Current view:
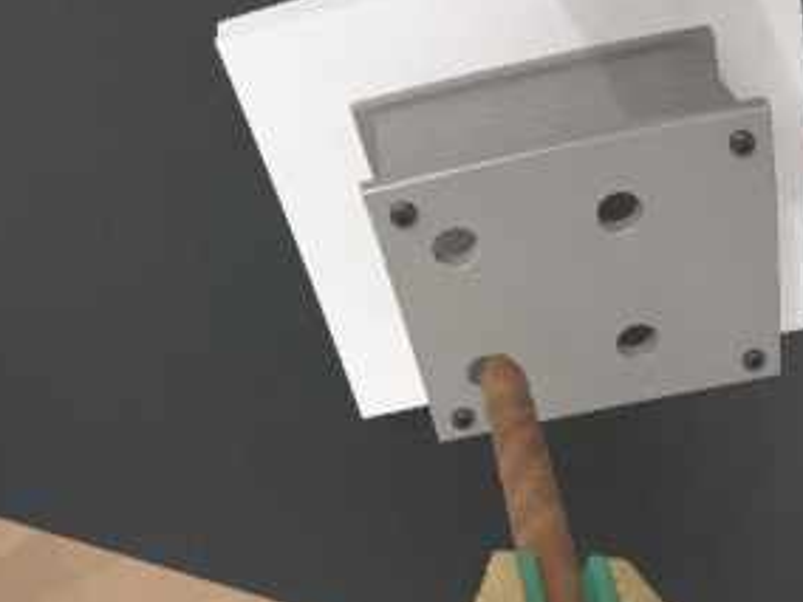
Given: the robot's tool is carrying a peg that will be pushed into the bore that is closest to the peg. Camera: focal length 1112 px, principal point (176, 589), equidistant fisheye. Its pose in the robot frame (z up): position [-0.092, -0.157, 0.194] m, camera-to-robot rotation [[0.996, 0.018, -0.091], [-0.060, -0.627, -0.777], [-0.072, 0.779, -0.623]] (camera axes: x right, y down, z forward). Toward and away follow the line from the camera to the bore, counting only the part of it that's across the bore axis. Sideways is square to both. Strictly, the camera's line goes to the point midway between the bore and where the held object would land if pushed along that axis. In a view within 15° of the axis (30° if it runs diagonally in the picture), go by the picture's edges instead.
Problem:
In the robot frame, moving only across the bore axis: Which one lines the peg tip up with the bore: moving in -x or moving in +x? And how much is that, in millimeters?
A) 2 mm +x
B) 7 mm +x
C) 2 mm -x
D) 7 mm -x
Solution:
C
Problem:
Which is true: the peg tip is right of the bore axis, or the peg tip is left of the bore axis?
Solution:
right
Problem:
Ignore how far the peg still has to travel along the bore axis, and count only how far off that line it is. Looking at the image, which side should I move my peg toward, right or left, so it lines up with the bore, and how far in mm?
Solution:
Left, 3 mm
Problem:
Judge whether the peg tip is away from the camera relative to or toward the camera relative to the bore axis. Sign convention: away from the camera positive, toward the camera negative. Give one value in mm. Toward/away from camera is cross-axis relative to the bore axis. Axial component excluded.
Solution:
-1
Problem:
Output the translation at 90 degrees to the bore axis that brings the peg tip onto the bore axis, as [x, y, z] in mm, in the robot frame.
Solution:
[-2.3, -1.3, 0.0]
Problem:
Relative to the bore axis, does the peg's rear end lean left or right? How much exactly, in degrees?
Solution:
right, 2°
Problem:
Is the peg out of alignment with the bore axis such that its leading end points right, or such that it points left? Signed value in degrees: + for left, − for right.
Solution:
2
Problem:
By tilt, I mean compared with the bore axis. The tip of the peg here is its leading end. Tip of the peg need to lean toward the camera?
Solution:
Yes
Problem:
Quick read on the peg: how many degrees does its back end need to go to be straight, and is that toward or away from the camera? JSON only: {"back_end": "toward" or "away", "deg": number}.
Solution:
{"back_end": "away", "deg": 3}
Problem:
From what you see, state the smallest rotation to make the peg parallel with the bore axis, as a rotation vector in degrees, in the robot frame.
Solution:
[4, -1, 0]
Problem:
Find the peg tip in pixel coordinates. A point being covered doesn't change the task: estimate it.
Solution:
(498, 364)
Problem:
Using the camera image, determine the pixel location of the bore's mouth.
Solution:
(456, 248)
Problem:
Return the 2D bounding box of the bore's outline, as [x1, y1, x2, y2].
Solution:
[433, 228, 479, 267]
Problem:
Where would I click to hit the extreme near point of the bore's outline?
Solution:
(451, 229)
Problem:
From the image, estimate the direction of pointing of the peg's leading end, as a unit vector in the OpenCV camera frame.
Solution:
[0.06, -0.74, 0.68]
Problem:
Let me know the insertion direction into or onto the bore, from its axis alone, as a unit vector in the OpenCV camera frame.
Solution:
[0.07, -0.78, 0.62]
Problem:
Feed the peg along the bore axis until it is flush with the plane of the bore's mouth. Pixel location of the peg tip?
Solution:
(471, 242)
